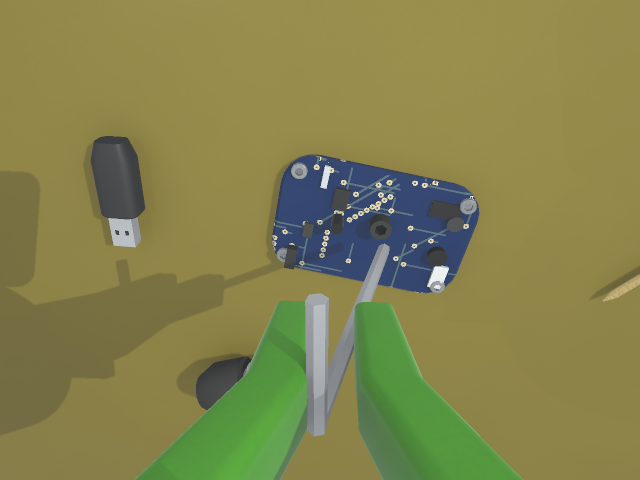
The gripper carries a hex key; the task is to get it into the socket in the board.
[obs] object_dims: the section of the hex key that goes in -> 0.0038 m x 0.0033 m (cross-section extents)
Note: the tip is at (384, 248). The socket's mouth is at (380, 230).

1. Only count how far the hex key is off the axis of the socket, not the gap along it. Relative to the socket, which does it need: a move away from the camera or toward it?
toward
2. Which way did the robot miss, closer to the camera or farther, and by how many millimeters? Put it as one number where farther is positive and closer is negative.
+1 mm
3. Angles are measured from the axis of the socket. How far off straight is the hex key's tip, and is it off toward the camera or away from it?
5.5°, away from the camera
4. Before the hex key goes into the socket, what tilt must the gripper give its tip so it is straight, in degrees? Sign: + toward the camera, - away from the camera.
+5.5°
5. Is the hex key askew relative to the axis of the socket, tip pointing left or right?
right
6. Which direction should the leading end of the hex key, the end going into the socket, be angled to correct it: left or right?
left
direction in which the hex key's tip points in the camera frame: [0.29, -0.41, 0.87]
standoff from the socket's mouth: 10 mm
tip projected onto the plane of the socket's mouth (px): (382, 232)
